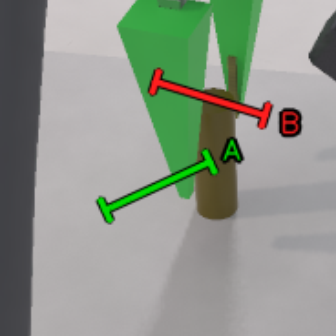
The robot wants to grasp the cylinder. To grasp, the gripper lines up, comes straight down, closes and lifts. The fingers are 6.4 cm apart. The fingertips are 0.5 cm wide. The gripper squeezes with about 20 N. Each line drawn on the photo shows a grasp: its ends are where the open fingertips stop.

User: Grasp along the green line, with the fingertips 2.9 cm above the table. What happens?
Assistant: A finger hits the cylinder on the way in.
